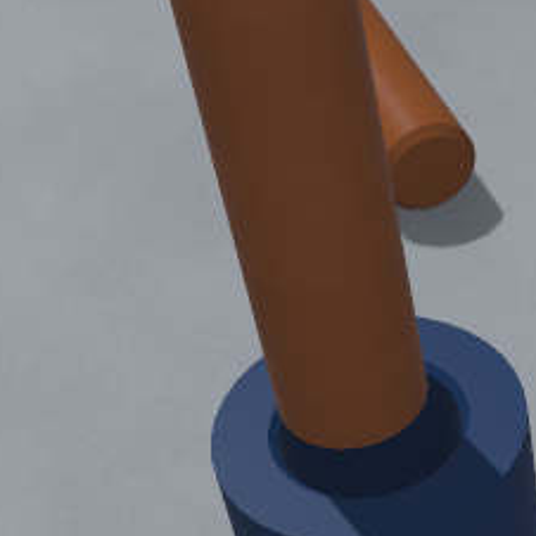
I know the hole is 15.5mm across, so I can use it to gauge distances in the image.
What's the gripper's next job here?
It's lined up and straight, so push it straight in.
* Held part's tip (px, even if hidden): (354, 403)
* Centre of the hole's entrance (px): (368, 423)
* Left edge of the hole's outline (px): (277, 443)
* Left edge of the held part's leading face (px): (294, 416)
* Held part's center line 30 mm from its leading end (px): (288, 104)
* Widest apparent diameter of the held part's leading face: 123 px
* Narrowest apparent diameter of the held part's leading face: 85 px
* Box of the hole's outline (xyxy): [276, 359, 461, 492]
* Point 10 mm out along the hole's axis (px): (350, 336)
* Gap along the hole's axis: 2 mm
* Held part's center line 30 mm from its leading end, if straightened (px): (288, 104)
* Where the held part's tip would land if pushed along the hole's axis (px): (359, 424)
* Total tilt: 0 degrees
